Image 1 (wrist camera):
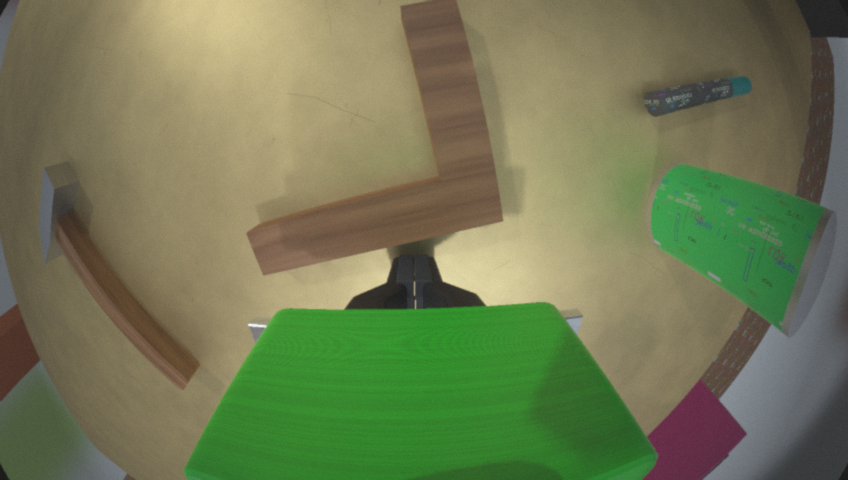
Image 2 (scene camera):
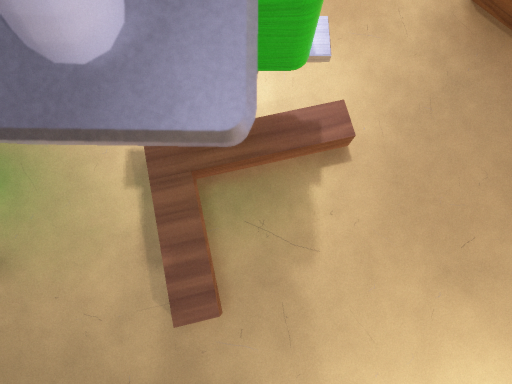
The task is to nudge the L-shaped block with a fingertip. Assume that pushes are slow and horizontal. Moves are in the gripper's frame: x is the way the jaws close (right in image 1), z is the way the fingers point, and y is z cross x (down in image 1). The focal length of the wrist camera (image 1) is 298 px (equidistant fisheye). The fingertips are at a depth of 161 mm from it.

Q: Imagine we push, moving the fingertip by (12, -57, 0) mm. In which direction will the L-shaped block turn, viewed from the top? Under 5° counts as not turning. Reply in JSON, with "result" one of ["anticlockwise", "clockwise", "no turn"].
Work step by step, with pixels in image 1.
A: The push goes from (414, 272) to (436, 166).
In image 1, it goes mostly up.
The center of mass is at (397, 168).
The push's line passes right of the center of mass.
Pushing up, right of the center of mass, turns it counterclockwise.
Answer: {"result": "anticlockwise"}
